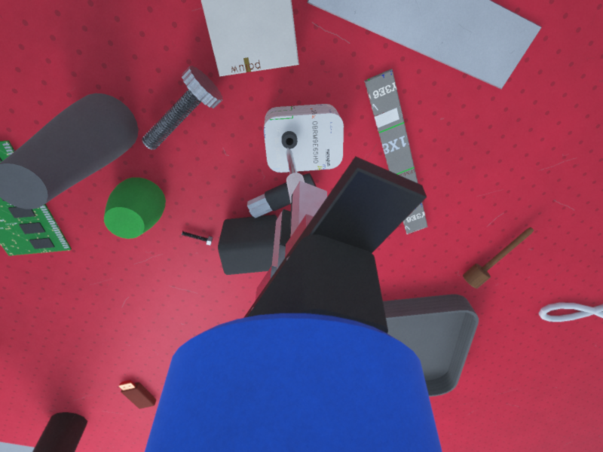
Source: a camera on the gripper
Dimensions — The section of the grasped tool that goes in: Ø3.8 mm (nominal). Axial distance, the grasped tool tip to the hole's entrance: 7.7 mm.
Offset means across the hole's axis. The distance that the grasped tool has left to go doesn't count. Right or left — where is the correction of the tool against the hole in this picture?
Right

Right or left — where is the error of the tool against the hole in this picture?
Left

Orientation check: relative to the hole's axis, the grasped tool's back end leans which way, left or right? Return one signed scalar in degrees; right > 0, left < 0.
4

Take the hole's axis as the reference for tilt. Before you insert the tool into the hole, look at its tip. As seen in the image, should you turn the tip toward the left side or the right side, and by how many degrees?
The right side, 4 degrees

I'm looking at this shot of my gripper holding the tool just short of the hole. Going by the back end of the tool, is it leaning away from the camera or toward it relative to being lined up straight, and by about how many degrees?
Away from the camera, 13°

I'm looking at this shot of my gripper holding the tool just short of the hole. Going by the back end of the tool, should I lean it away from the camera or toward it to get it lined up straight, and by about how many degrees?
Toward the camera, 13°
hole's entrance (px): (289, 141)
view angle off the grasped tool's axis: 34°
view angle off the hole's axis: 20°
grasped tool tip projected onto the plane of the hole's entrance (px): (287, 142)
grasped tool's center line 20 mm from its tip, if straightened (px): (289, 161)
